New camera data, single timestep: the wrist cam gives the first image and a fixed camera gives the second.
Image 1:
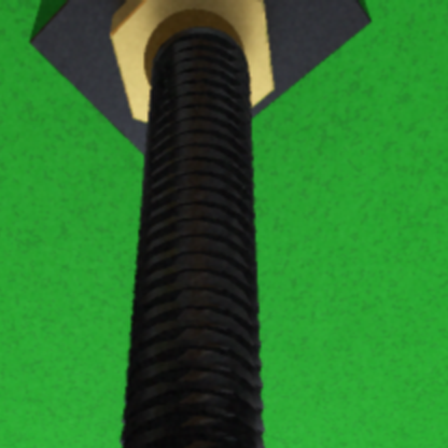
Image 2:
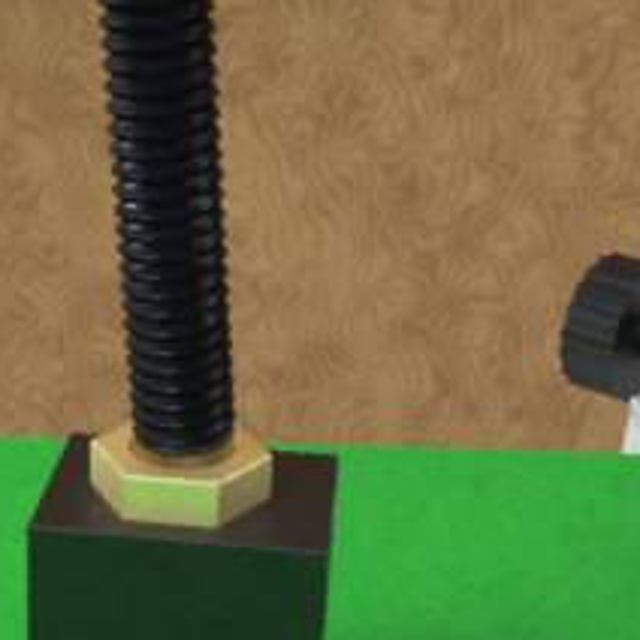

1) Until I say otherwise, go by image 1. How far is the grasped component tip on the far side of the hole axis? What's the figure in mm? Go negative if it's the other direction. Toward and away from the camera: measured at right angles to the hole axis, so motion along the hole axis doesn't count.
0.5
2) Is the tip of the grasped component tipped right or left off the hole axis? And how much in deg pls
Right, 2°
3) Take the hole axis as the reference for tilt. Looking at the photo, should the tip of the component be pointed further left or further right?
It should be pointed further left.
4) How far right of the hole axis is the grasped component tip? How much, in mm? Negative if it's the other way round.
1.3
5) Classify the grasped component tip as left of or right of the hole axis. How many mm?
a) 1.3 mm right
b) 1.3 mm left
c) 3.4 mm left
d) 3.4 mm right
a
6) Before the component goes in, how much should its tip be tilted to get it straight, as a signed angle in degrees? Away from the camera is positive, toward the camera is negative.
+6°
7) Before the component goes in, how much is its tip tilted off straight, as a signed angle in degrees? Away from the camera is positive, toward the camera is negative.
-6°
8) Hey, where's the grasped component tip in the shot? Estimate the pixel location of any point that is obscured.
(201, 72)
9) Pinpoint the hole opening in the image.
(194, 63)
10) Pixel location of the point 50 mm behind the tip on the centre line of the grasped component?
(196, 248)
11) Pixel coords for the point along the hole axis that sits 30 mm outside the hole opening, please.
(195, 142)
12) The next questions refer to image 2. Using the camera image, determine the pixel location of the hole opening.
(181, 446)
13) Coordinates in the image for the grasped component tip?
(184, 435)
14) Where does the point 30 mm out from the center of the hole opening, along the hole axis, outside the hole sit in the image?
(187, 296)
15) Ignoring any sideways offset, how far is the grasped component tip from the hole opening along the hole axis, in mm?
2.9 mm
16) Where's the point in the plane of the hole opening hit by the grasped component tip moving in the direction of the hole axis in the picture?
(184, 449)
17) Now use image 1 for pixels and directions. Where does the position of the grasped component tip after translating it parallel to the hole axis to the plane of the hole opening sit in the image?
(200, 66)
